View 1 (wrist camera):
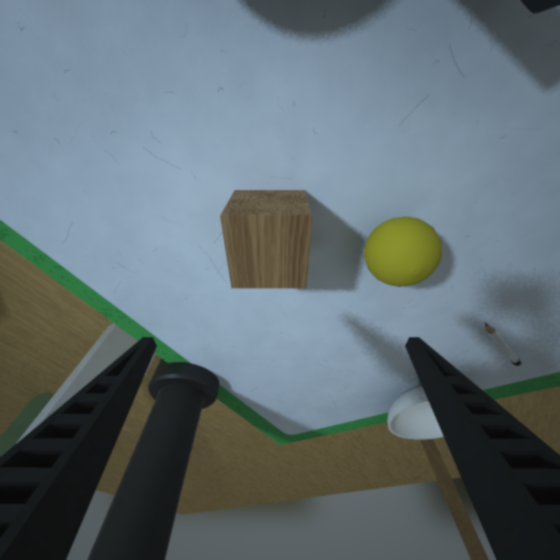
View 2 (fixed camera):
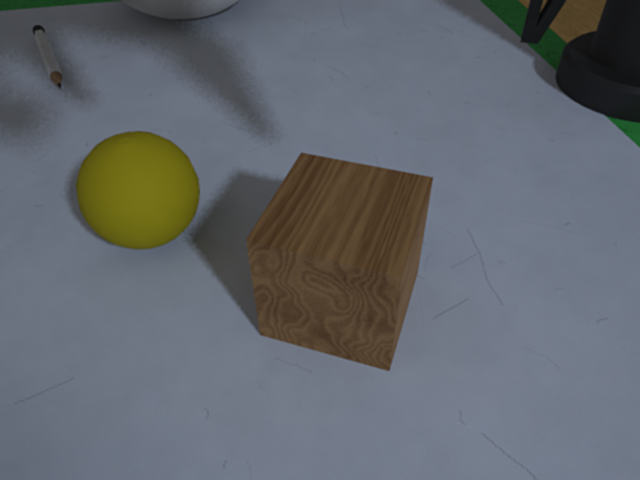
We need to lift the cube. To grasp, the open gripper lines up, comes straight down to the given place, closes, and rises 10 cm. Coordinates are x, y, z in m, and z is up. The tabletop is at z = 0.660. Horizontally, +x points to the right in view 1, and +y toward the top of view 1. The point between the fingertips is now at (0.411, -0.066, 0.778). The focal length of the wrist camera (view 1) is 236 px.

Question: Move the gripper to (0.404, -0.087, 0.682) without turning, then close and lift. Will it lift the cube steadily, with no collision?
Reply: Yes.

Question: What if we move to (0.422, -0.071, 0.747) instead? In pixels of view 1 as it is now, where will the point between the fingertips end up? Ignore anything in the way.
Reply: (300, 302)

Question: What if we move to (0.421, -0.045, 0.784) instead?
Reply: (308, 318)

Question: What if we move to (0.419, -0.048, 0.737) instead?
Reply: (295, 255)

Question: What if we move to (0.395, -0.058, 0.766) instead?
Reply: (243, 308)

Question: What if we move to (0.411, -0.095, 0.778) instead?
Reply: (280, 379)

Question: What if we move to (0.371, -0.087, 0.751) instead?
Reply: (210, 328)

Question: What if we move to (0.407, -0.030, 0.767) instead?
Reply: (269, 253)
